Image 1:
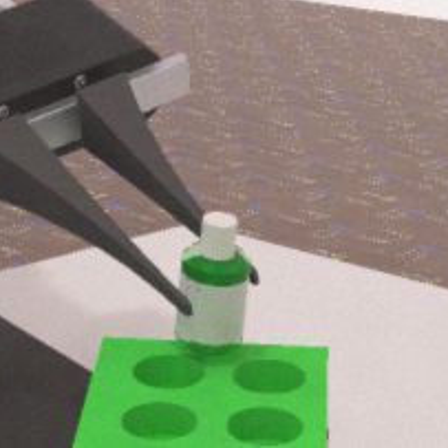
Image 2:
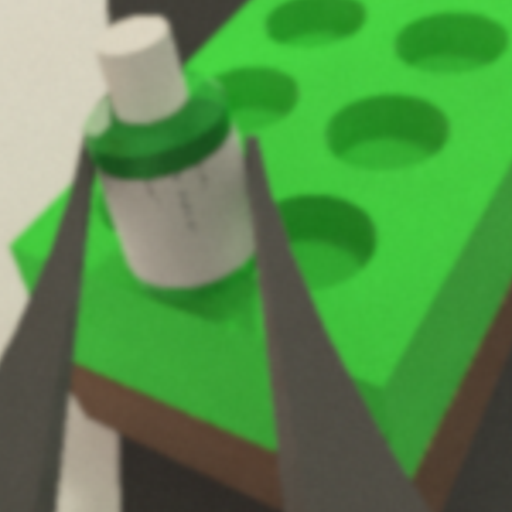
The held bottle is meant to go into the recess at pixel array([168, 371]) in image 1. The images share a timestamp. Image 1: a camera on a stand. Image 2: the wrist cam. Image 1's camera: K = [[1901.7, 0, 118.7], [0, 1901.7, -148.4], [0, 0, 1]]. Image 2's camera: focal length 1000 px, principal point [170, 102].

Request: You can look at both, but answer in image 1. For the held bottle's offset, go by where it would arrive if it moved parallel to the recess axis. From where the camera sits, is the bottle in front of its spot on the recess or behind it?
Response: behind
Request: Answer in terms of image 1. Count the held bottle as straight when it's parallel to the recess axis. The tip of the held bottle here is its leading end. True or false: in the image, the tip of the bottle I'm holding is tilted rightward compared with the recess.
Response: False
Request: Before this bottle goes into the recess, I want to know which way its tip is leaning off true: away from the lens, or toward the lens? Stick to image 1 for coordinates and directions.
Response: Away from the lens
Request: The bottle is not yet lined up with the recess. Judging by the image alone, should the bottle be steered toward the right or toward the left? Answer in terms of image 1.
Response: Toward the left
